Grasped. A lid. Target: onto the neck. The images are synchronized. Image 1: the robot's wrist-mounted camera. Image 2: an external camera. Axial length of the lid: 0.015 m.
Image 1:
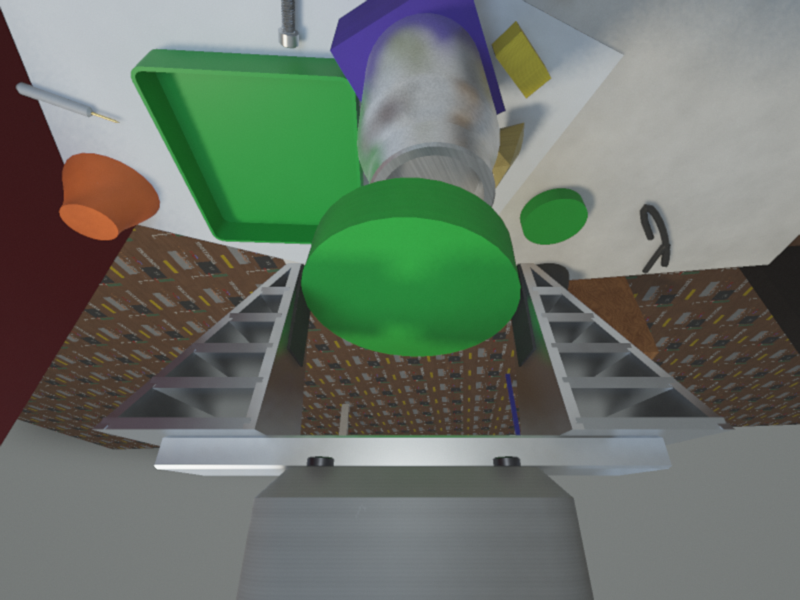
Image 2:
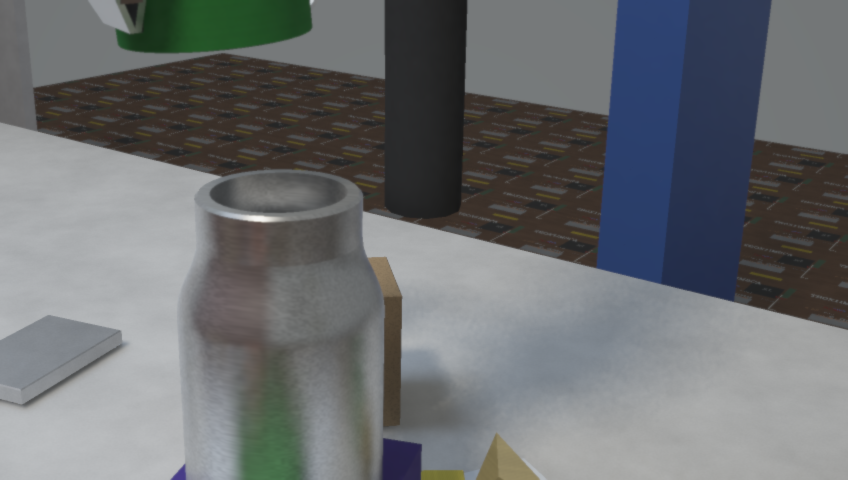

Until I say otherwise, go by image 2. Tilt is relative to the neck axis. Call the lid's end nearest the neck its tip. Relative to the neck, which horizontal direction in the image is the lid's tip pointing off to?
Right
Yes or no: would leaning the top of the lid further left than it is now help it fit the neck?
no
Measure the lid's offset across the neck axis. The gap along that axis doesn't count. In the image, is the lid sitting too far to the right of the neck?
No
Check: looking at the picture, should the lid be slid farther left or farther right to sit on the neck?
Farther right
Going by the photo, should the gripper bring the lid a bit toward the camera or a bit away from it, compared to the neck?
A bit toward the camera, 7.5 mm.
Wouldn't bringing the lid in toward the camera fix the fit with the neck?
Yes
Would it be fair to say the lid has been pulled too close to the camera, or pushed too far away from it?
pushed
